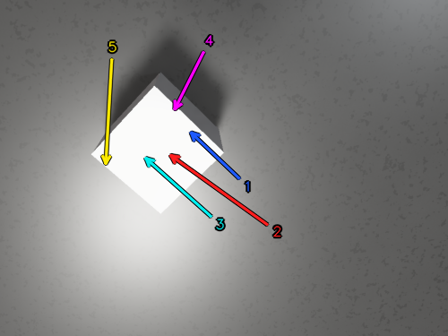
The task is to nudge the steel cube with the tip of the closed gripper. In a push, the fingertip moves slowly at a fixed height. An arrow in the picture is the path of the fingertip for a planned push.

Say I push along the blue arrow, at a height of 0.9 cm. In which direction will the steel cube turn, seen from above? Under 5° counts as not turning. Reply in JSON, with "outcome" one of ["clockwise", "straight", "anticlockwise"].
{"outcome": "anticlockwise"}
